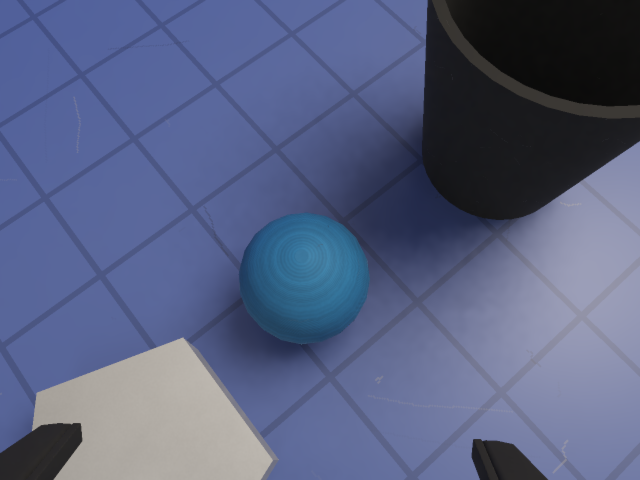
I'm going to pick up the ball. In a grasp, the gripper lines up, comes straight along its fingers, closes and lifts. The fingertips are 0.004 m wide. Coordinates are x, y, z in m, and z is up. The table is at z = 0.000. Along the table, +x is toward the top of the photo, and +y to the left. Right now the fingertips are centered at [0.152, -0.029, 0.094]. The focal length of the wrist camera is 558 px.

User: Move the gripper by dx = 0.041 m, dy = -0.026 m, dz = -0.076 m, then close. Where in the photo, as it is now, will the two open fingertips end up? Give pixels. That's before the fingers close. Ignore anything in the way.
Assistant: [263, 314] and [482, 322]

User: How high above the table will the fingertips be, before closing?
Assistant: 0.019 m

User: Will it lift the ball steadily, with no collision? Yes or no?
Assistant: No

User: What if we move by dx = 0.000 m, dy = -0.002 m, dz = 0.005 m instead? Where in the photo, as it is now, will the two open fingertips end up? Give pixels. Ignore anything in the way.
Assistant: [84, 430] and [491, 446]
